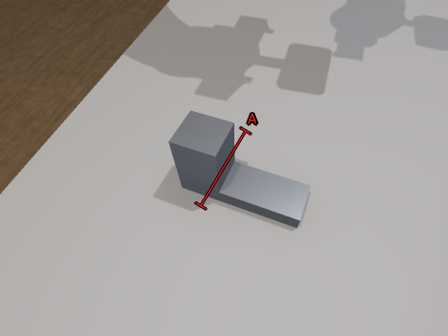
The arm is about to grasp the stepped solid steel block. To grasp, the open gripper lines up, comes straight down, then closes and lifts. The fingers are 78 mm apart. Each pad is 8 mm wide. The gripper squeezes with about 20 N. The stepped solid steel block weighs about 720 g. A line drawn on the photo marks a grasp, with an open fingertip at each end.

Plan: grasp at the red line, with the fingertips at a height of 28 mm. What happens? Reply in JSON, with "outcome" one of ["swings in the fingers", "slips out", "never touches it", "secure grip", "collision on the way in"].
{"outcome": "secure grip"}
